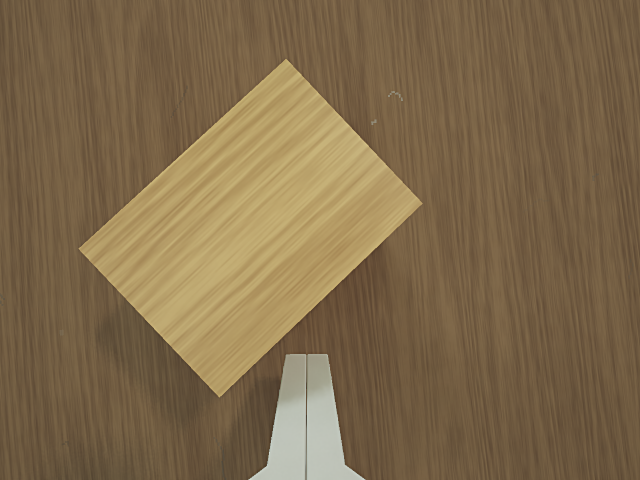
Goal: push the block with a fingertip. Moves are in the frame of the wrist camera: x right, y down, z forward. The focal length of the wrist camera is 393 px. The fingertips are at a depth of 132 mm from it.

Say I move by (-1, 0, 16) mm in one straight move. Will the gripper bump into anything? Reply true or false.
false

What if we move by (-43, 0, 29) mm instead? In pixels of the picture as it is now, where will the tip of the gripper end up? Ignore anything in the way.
(205, 344)

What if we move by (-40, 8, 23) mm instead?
(207, 368)
